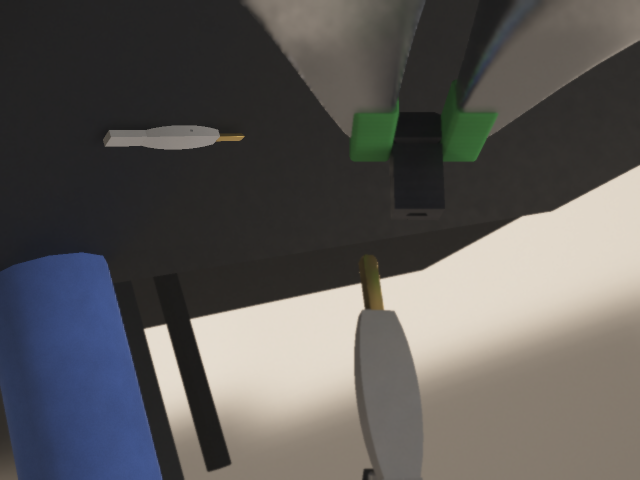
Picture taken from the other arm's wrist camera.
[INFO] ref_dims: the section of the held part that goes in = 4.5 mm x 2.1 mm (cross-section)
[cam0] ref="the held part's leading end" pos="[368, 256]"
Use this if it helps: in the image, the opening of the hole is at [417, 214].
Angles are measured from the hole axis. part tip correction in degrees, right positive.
7

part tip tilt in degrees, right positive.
-7

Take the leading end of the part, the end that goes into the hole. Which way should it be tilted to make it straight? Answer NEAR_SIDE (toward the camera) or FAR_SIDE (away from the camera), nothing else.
NEAR_SIDE

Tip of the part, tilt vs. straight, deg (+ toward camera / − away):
-18°

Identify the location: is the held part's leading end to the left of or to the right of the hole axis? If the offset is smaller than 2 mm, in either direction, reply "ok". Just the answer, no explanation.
left

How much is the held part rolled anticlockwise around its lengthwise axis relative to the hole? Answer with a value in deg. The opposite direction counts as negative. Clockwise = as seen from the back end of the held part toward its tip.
-13
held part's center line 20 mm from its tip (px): [379, 336]
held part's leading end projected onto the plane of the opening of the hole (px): [367, 217]
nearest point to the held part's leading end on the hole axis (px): [418, 254]
